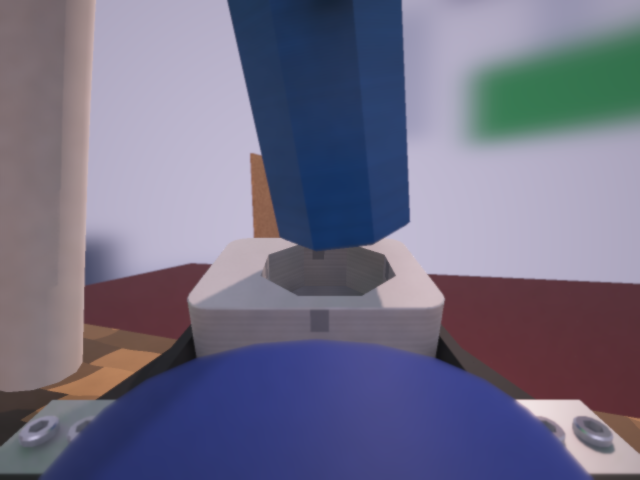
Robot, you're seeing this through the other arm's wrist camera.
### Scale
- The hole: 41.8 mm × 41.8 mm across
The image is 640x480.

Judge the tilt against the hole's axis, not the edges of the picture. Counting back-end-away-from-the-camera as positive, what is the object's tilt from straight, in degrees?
-4 degrees

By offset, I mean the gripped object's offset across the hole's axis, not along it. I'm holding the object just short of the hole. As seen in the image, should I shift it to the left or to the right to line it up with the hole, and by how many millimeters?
To the left, 4.9 mm

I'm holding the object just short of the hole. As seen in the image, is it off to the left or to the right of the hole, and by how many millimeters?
To the right, 4.9 mm

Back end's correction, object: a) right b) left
a
